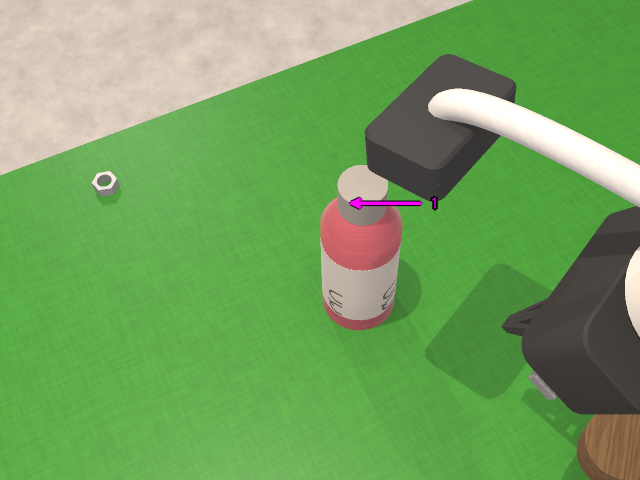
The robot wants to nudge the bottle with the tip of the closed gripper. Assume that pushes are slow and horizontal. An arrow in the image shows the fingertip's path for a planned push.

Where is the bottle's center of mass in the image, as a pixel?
(360, 255)

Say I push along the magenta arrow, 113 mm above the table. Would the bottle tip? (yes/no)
yes
